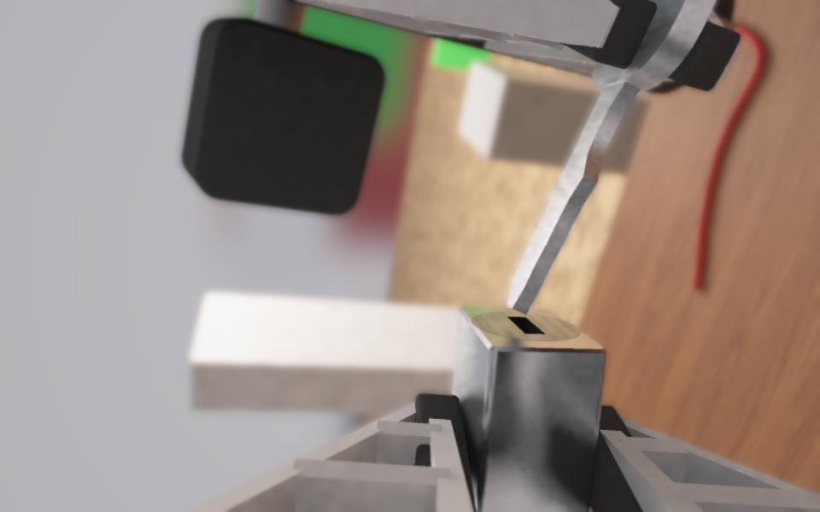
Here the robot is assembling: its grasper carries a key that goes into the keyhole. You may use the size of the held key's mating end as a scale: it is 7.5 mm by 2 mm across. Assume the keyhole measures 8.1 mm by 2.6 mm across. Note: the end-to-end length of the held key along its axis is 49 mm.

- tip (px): (516, 309)
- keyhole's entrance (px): (525, 325)
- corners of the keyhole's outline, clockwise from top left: (506, 316), (525, 317), (546, 334), (524, 334)
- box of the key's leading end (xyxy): [507, 304, 526, 314]
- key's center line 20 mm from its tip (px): (587, 161)
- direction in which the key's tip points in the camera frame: [-0.41, 0.91, 0.11]
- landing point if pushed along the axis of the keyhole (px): (515, 325)
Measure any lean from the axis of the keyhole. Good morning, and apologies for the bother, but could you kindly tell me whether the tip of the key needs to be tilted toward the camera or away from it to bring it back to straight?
Away
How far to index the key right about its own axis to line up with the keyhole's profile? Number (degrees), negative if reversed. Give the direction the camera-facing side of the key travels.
1.5
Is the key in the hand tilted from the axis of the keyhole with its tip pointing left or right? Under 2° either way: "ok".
left
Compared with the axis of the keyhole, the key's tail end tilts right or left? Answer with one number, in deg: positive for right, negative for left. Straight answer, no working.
19.9
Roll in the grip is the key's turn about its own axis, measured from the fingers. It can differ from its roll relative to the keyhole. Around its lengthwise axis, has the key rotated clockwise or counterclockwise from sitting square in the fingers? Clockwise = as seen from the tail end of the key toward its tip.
clockwise
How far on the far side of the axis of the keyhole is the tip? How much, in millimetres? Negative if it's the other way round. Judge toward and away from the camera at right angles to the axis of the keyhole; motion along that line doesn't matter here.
-0.4
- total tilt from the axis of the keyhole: 20.8°
